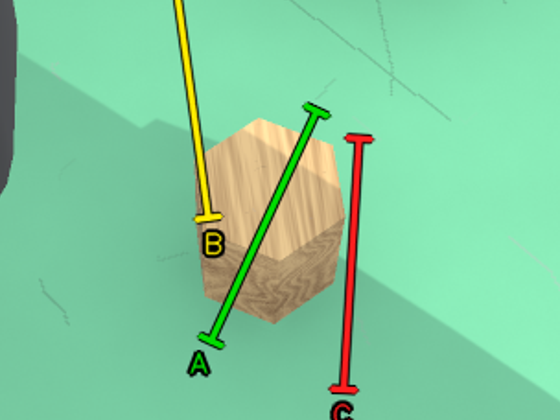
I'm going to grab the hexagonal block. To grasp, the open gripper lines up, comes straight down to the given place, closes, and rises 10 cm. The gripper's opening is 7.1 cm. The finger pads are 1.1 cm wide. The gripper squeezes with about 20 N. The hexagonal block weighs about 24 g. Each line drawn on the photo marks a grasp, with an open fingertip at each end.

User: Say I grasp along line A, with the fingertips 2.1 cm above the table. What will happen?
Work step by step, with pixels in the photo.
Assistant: Open fingertips: (211, 340) and (316, 111)
Way in: clear.
The fingers overlap it by 1.8 cm from their tips.
Width at the pads: 3.3 cm
Once gripped, the pads press on it head-on.
Weight: about 24 g
Center of mass: (266, 223), 0.0 cm horizontally from the middle of where it's gripped
The pads can hold that.
Answer: It's held firmly, and lifts cleanly.
